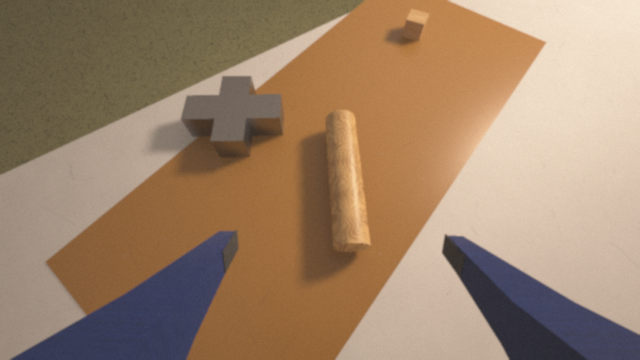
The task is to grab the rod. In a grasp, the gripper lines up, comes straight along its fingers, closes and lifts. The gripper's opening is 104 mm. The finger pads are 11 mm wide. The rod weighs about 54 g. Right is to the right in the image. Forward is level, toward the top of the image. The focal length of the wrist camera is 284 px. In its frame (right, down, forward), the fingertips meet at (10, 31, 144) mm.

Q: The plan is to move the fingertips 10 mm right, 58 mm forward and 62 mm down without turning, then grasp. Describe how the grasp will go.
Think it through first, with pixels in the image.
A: Open fingertips: (279, 188) and (410, 190)
Their height above the table: 39 mm
Way in: clear.
Between the pads: nothing. They close 7 mm to the side of it.
Answer: The fingers miss it, and close on air.

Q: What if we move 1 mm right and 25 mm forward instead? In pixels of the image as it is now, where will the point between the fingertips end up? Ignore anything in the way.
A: (339, 195)

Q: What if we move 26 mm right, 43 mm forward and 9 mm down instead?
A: (380, 174)

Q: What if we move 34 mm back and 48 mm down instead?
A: (336, 318)

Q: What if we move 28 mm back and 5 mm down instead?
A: (341, 301)
